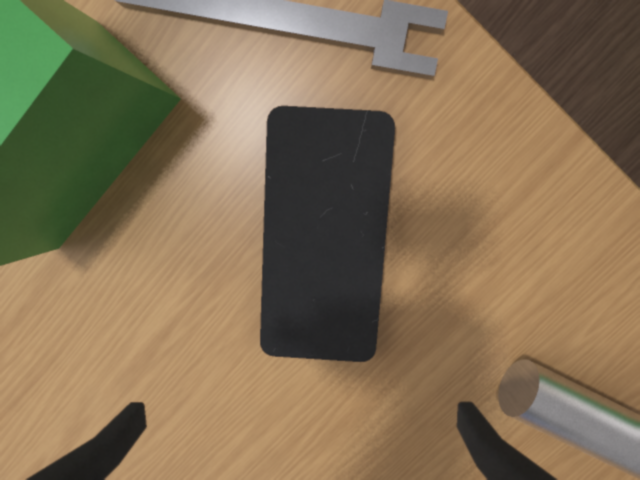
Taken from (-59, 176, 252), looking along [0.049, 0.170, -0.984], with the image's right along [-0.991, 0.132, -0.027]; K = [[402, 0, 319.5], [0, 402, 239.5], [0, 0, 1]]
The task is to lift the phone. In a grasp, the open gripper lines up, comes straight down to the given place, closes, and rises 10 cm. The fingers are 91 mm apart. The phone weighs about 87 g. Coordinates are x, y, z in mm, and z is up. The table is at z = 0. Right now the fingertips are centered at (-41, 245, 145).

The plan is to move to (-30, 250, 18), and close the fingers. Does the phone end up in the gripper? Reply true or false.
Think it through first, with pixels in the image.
Open fingertips: (224, 298) and (373, 297)
Their height above the table: 18 mm
Way in: clear.
Between the pads: nothing. They close 9 mm short of it.
Answer: false

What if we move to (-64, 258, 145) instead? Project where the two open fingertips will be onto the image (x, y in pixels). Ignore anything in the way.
(228, 445) and (539, 446)

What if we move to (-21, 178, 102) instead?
(109, 189) and (352, 185)

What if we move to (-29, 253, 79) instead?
(187, 345) and (384, 344)
